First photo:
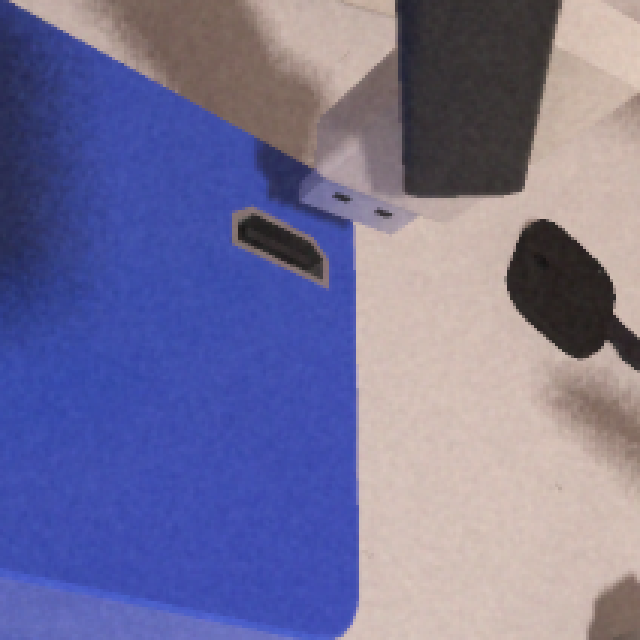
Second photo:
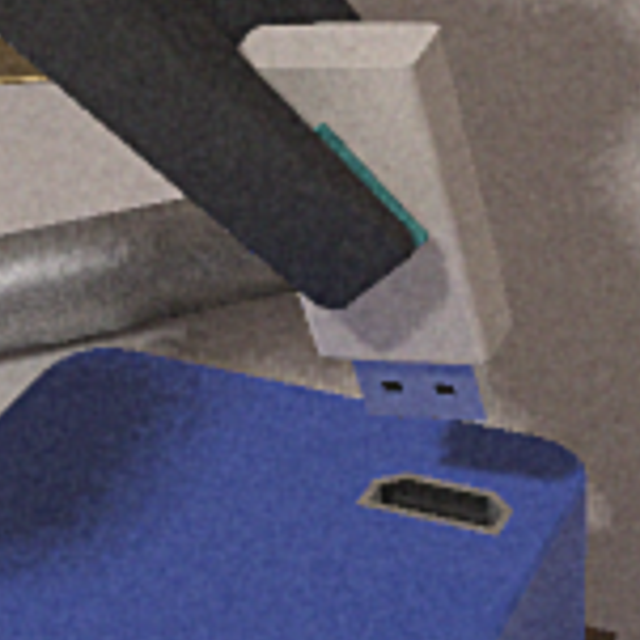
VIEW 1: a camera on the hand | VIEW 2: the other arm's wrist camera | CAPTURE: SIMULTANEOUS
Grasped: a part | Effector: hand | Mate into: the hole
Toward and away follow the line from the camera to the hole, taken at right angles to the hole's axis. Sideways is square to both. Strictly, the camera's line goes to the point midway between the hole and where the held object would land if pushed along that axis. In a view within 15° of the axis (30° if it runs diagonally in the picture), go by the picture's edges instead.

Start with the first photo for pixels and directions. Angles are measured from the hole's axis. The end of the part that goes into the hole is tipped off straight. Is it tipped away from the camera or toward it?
away
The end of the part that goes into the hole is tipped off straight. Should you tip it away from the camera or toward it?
toward
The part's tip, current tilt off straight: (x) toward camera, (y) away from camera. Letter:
y
